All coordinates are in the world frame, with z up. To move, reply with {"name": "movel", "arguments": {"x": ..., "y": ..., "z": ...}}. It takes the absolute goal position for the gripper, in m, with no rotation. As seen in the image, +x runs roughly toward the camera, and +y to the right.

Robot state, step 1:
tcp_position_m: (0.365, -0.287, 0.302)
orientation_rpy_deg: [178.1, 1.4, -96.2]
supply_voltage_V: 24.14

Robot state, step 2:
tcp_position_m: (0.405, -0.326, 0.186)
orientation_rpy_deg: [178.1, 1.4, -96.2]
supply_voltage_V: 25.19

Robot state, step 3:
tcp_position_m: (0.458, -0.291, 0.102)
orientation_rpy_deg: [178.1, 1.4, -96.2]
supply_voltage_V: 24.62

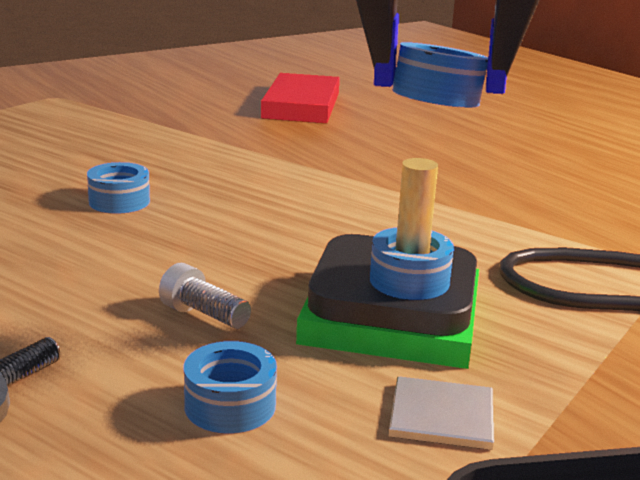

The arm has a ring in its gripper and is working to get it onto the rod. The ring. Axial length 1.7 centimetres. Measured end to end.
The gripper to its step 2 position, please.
{"name": "movel", "arguments": {"x": 0.405, "y": -0.326, "z": 0.186}}
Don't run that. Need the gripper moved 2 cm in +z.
{"name": "movel", "arguments": {"x": 0.458, "y": -0.291, "z": 0.122}}
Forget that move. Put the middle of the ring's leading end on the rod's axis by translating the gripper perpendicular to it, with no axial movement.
{"name": "movel", "arguments": {"x": 0.453, "y": -0.294, "z": 0.102}}
